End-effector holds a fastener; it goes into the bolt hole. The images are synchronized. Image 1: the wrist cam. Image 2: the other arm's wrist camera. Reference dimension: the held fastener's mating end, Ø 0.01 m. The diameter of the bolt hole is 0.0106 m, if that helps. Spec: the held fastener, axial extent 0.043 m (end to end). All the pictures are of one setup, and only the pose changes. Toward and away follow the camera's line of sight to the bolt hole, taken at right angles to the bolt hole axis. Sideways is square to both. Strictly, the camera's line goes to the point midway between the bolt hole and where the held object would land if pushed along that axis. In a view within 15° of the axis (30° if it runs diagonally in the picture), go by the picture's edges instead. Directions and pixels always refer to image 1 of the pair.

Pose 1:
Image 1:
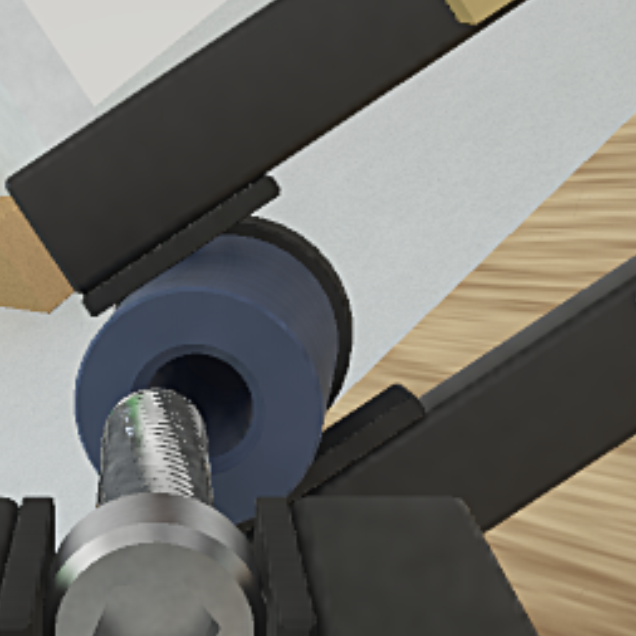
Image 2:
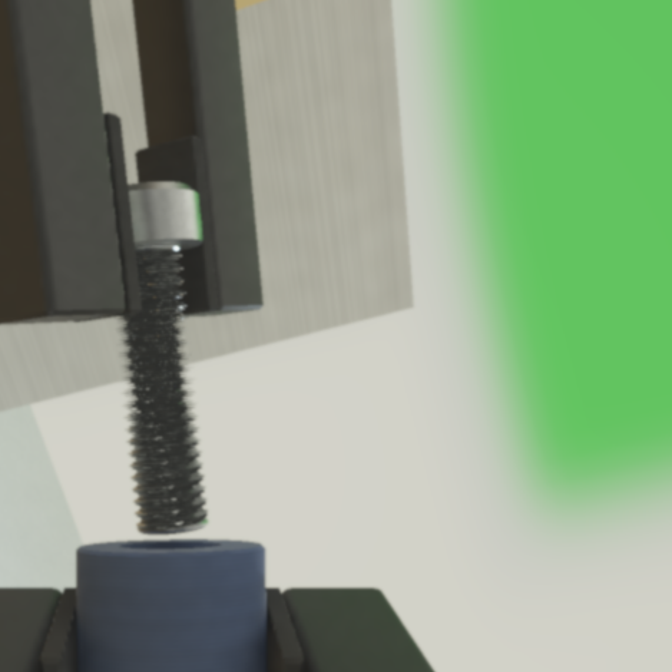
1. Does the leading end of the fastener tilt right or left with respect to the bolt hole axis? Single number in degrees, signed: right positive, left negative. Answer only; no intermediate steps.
-9

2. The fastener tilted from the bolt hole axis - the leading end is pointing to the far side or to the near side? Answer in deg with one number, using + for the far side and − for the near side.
4

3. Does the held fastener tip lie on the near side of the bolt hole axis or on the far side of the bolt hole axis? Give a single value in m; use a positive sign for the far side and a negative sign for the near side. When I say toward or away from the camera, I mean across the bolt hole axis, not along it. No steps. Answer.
0.0034
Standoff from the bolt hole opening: 0.0020 m

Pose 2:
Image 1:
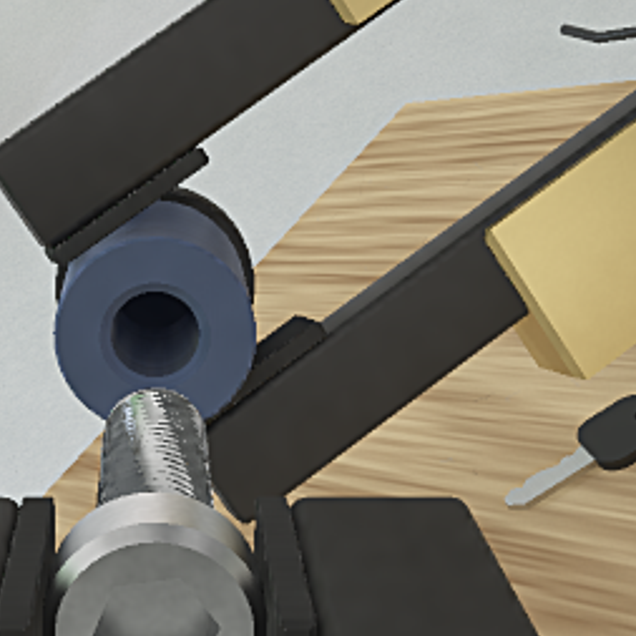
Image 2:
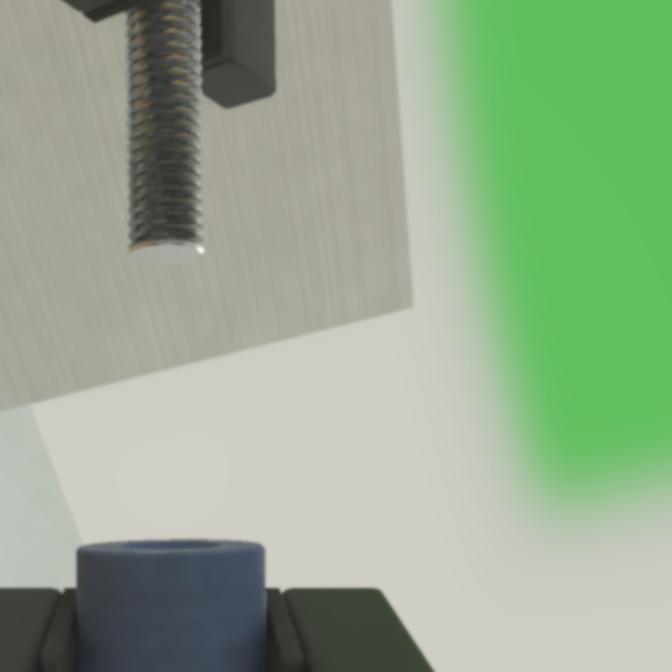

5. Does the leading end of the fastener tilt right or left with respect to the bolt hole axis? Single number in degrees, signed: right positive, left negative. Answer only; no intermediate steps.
0

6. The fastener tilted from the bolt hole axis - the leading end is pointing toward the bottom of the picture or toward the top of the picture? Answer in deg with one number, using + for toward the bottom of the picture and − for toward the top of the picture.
0

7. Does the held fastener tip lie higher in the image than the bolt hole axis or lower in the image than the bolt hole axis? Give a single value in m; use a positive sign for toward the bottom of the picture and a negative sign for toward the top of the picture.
0.0000
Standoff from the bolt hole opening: 0.0374 m

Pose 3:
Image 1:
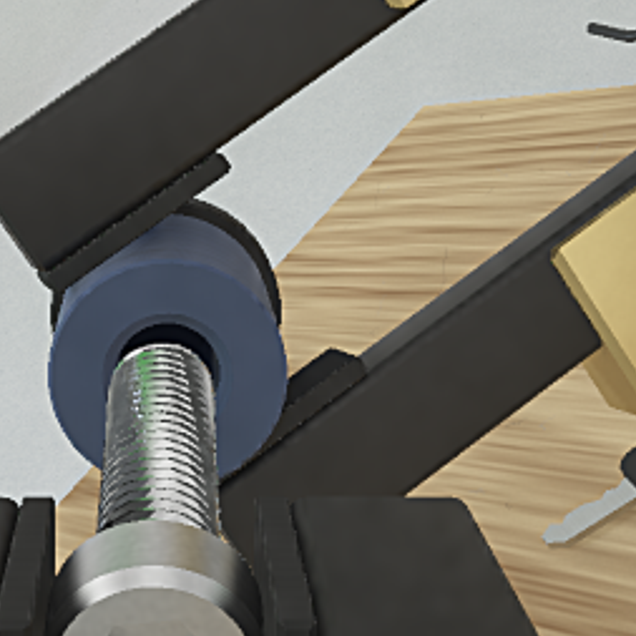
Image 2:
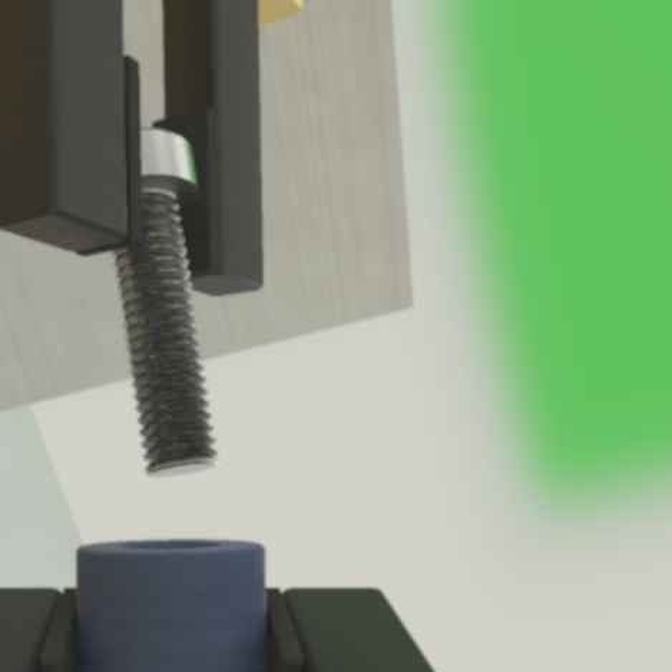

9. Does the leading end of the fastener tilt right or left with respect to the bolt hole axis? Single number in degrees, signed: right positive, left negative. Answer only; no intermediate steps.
1

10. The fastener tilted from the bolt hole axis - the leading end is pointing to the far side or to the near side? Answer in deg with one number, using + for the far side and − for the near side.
-10

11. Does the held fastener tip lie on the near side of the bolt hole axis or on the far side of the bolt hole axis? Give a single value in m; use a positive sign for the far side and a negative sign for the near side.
-0.0017
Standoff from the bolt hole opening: 0.0096 m

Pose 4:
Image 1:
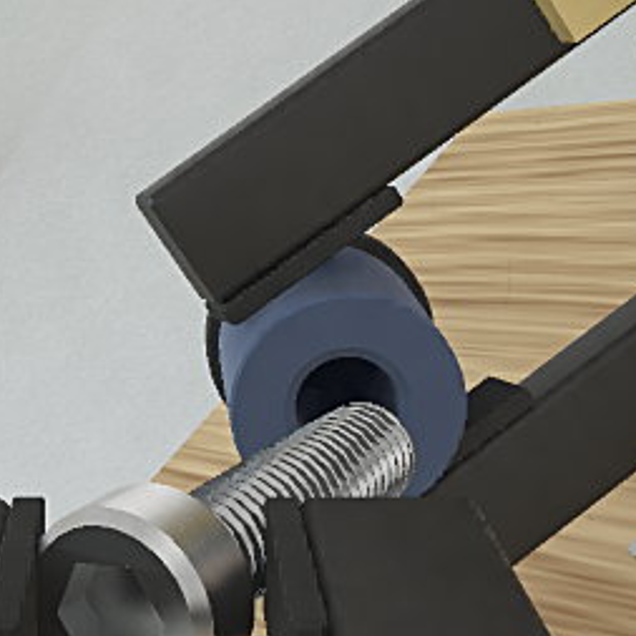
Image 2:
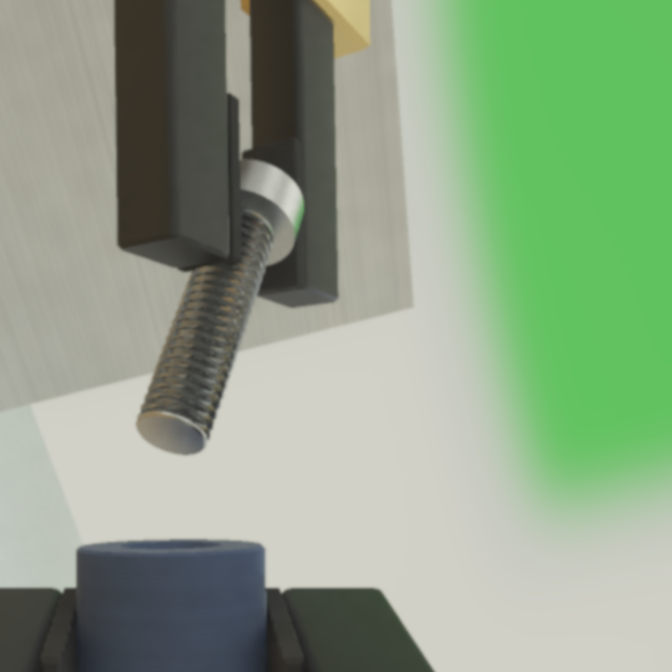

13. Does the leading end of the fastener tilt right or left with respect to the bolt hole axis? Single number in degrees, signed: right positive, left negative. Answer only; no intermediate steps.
29

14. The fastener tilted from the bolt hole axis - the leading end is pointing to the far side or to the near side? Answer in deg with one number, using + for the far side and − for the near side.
14

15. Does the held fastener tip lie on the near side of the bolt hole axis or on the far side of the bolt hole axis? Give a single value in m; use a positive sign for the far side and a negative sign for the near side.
-0.0002
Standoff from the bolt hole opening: 0.0140 m

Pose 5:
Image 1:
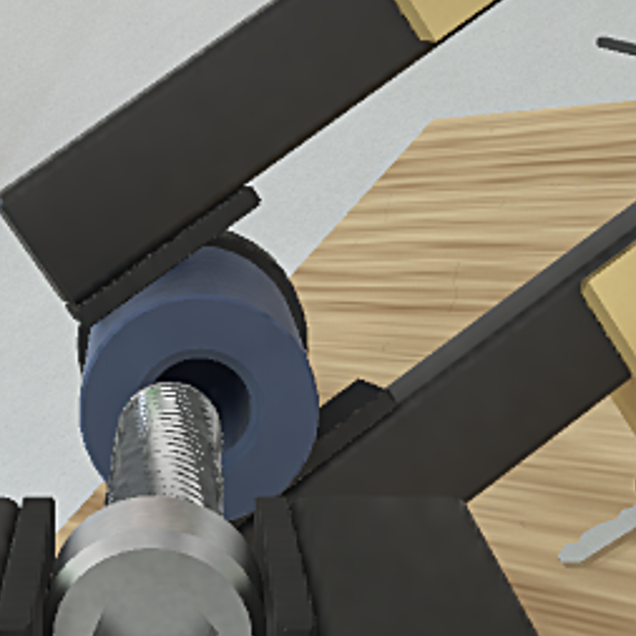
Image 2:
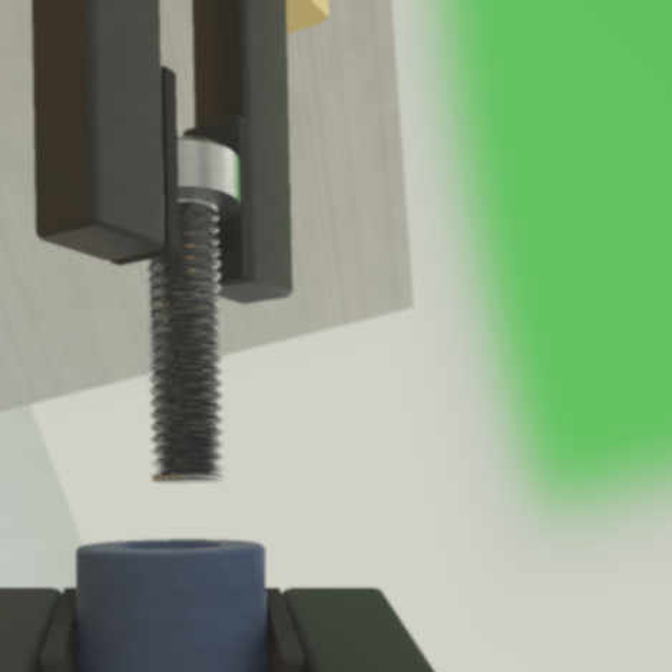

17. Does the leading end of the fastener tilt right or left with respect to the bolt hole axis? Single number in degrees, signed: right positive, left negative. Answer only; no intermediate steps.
2

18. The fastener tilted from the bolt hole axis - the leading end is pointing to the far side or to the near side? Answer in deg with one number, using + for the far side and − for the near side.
-2

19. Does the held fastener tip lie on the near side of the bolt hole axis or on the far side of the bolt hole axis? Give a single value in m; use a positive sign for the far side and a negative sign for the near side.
-0.0010
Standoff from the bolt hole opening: 0.0081 m

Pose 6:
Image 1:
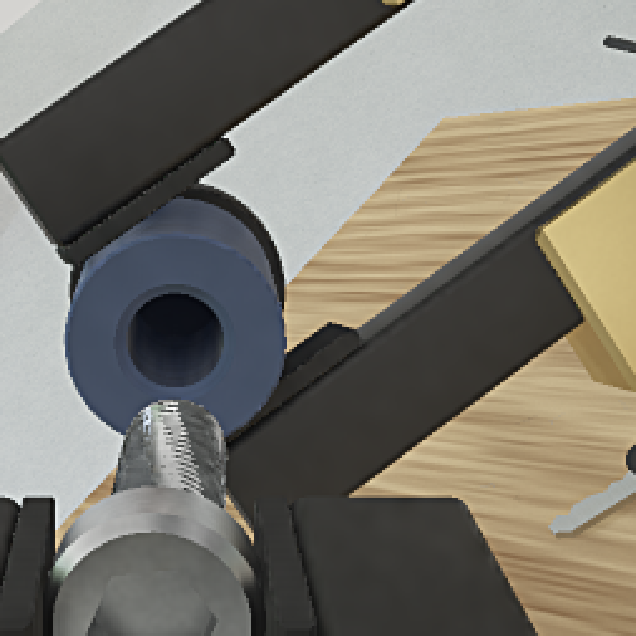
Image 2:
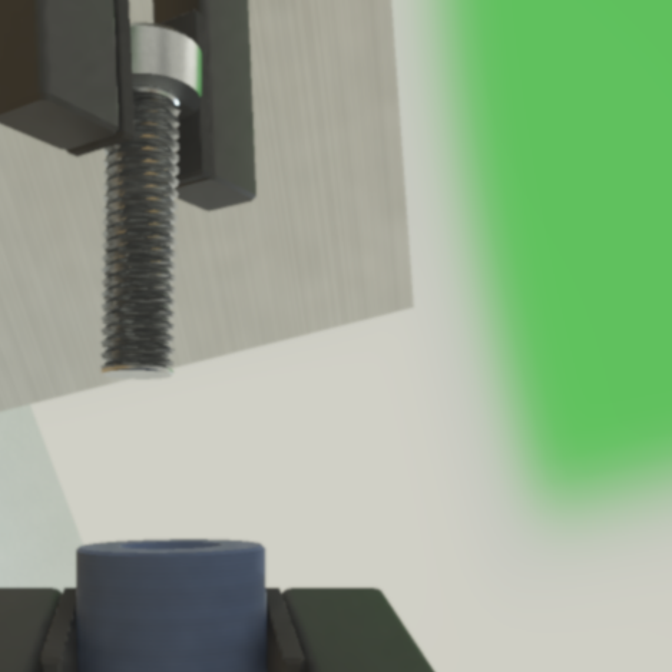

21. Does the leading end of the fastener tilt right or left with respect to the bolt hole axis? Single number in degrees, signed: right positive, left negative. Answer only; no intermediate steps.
2

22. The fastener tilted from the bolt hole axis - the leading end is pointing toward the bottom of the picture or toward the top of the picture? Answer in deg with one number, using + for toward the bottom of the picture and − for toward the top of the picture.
1

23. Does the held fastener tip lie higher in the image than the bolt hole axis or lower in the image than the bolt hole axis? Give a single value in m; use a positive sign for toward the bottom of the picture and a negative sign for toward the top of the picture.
0.0047
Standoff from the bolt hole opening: 0.0222 m
